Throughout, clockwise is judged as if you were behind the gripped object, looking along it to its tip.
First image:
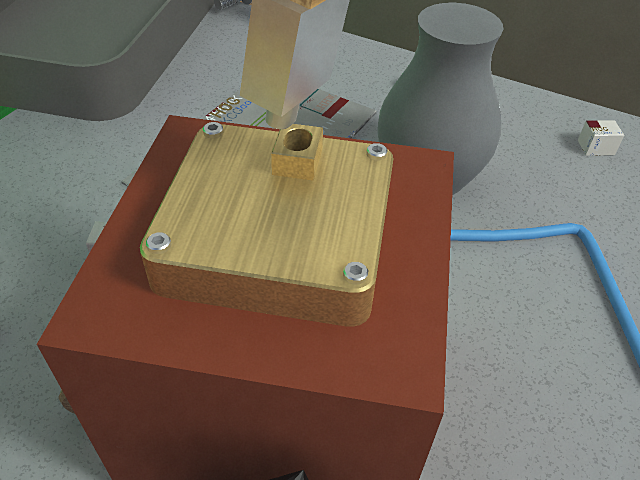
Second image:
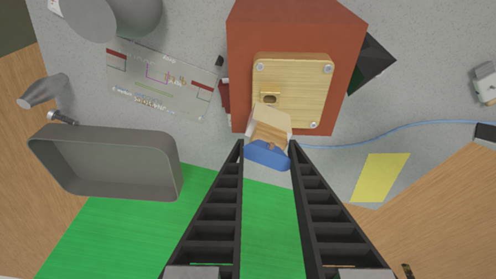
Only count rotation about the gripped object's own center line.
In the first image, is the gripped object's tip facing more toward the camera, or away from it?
Away
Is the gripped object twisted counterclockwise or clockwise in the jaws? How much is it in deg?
Clockwise, 21°
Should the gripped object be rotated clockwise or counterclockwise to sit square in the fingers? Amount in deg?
Counterclockwise, 21°
